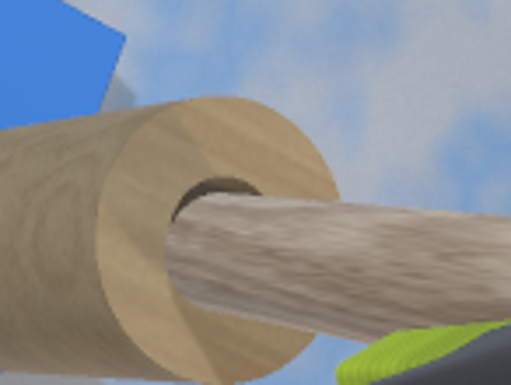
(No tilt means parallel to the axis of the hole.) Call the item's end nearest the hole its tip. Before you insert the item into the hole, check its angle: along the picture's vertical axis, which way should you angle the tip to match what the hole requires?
Down
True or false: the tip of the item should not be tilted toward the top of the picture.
True
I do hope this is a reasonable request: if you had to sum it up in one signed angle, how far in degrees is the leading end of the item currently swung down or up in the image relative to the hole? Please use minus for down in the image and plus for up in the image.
+4°
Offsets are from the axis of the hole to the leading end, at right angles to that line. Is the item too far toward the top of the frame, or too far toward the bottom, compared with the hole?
Too far toward the bottom
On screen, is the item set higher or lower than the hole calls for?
lower
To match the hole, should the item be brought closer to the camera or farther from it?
Farther
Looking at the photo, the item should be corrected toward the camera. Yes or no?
No
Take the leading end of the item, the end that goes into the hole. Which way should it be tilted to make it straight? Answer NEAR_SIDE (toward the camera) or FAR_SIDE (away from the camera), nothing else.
NEAR_SIDE
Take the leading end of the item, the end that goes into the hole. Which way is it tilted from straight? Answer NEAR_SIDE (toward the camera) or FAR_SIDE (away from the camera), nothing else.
FAR_SIDE
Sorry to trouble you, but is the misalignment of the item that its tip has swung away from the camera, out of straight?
Yes
